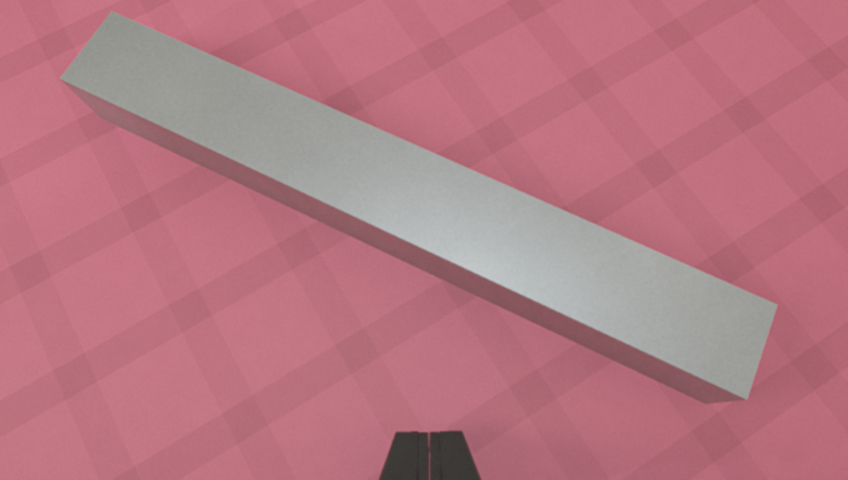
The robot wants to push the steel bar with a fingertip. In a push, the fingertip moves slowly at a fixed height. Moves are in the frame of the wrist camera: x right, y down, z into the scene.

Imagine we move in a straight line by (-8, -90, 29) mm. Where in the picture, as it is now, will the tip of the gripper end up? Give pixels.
(398, 97)

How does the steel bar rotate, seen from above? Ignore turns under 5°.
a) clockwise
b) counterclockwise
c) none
b
